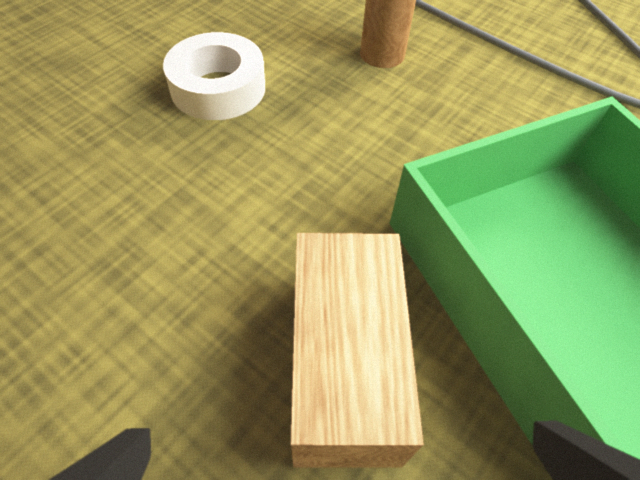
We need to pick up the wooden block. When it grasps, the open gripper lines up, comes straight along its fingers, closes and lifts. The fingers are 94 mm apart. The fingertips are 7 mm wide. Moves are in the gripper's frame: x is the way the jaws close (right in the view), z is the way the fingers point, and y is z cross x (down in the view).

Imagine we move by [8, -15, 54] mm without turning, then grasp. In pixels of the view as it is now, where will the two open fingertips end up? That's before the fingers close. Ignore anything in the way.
[220, 321] and [484, 318]

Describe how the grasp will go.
It's held firmly, and lifts cleanly.
